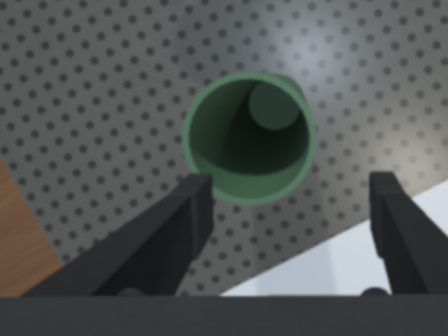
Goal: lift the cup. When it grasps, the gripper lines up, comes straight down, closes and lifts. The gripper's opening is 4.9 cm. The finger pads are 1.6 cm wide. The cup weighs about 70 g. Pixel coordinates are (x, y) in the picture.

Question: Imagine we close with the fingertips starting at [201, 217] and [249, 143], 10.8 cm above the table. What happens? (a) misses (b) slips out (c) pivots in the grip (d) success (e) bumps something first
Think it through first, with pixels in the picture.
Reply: Way in: clear.
The fingers overlap it by 0.7 cm from their tips.
Width at the pads: 0.4 cm
Once gripped, the pads press on it about 10° from head-on.
Weight: about 70 g
Center of mass: [265, 116], 3.3 cm horizontally from the middle of where it's gripped
The pads can hold that.
Answer: d
